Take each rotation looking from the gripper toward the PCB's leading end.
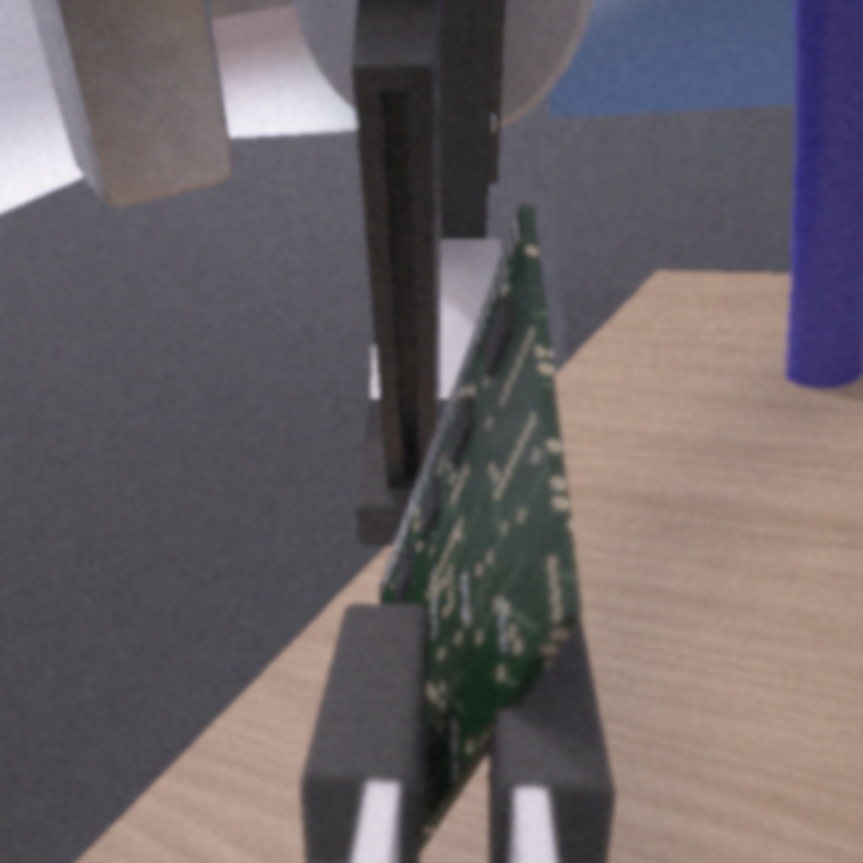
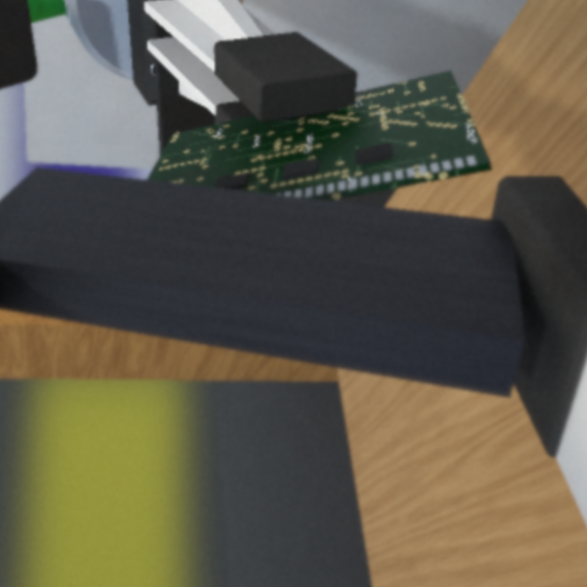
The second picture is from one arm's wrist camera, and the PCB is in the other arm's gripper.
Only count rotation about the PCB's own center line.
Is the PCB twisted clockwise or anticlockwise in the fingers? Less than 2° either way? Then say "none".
clockwise
